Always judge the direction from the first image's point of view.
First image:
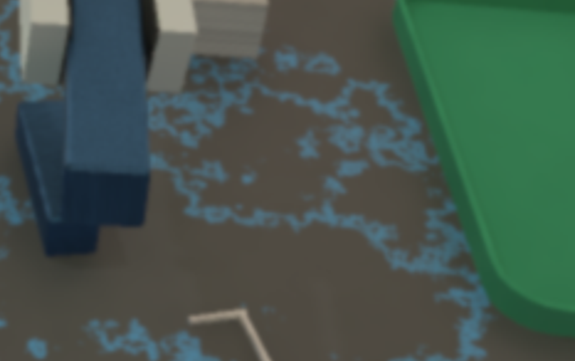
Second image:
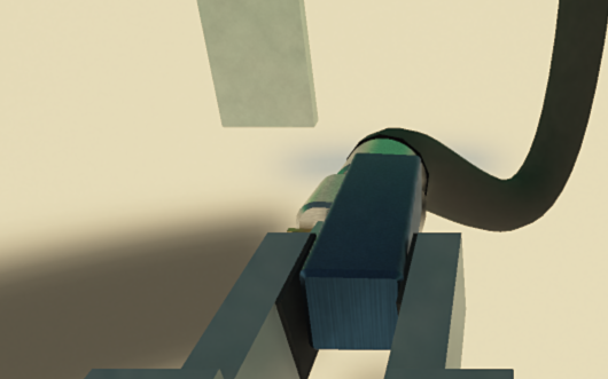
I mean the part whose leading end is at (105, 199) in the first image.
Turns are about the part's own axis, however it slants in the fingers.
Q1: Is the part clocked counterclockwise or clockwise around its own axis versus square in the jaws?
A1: Counterclockwise

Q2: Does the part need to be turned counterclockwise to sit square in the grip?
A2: No
